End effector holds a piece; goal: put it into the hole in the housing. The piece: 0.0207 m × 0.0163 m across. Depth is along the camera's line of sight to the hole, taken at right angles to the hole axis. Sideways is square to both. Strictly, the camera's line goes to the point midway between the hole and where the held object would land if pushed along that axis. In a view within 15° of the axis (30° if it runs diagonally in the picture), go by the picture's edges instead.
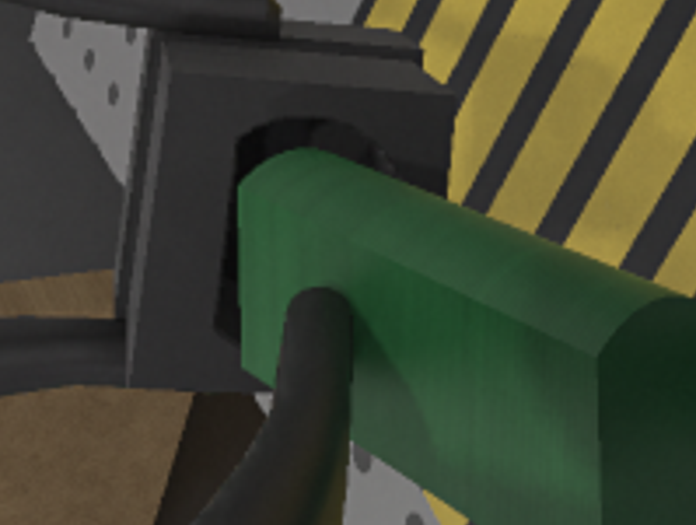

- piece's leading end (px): x=290, y=258
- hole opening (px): x=299, y=236
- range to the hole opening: 14.1 cm
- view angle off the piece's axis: 41.6°
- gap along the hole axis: 7 mm
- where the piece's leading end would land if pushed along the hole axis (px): x=281, y=235
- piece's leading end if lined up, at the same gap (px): x=309, y=258
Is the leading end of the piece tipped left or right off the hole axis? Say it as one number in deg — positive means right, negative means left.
-24.7
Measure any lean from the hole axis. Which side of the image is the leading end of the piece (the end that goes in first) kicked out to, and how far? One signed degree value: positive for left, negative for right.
24.7°
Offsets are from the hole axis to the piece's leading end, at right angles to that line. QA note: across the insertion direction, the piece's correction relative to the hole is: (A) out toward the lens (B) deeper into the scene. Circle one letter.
B
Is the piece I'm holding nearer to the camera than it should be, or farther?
It's nearer than it should be.
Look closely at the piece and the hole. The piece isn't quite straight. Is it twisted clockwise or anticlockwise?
anticlockwise
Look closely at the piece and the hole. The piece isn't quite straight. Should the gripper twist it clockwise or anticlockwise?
clockwise
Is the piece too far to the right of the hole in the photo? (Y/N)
N
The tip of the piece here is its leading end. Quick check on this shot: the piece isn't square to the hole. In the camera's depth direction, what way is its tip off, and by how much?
Toward the camera, 15.9°
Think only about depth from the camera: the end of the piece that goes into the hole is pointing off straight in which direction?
Toward the camera
